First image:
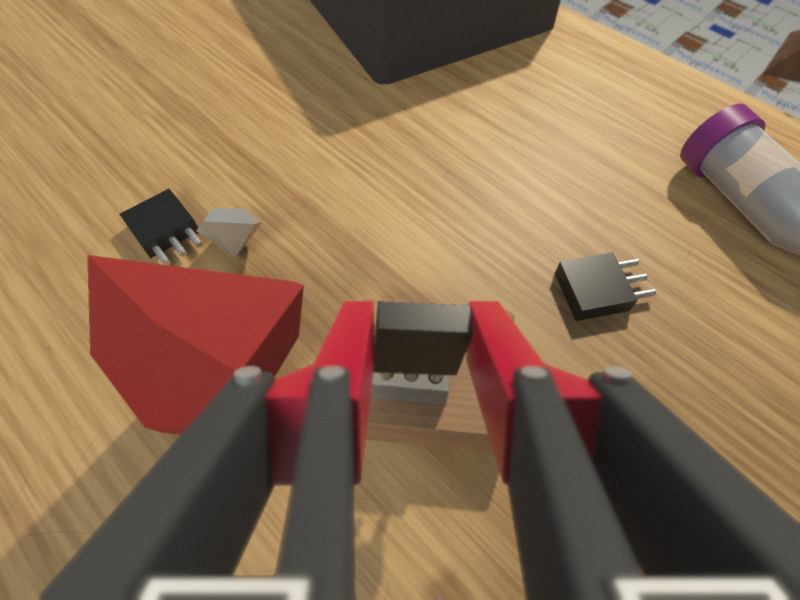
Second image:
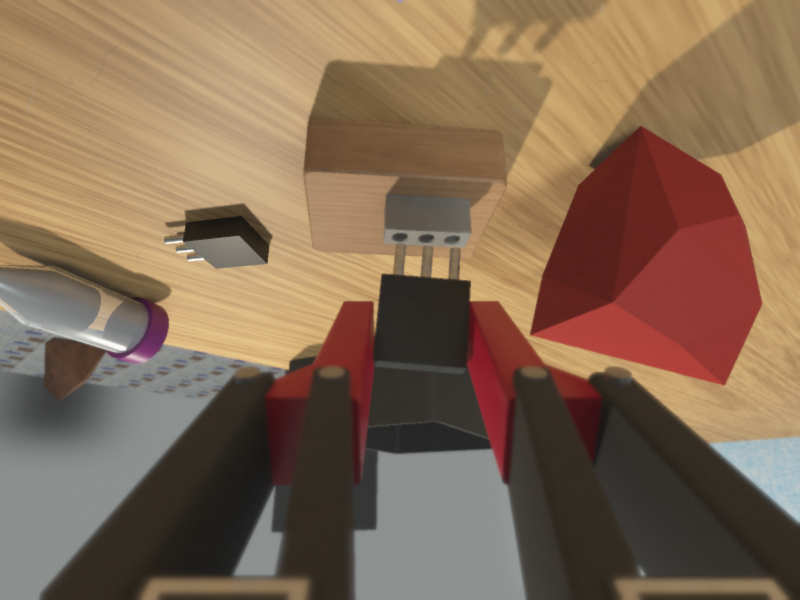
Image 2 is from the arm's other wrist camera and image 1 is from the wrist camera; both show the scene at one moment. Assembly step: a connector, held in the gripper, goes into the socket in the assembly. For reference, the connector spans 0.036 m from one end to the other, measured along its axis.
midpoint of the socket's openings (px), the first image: [411, 375]
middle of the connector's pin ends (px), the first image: [410, 377]
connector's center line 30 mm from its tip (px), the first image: [422, 328]
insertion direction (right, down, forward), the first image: [0.00, 0.52, 0.86]
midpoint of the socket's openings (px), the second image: [426, 238]
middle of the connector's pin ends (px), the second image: [428, 247]
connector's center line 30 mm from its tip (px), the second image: [420, 347]
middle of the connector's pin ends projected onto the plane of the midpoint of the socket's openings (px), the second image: [427, 234]
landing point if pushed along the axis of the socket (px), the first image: [410, 382]

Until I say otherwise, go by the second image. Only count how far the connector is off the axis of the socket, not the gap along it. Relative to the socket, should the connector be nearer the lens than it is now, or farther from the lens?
Farther

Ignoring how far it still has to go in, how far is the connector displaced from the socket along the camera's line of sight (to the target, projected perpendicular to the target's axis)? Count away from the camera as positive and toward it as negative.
-2.6 mm

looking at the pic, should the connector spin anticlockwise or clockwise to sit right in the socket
clockwise

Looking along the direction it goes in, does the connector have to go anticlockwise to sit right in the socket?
No

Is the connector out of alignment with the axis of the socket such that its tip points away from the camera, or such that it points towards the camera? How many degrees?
towards, 3 degrees

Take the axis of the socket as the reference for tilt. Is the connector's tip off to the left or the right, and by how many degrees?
The right, 5°

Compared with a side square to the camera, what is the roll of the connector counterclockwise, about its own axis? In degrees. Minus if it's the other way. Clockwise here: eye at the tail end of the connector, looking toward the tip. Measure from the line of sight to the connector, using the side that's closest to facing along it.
-1

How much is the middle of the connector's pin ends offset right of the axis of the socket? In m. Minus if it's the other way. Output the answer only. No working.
0.0003
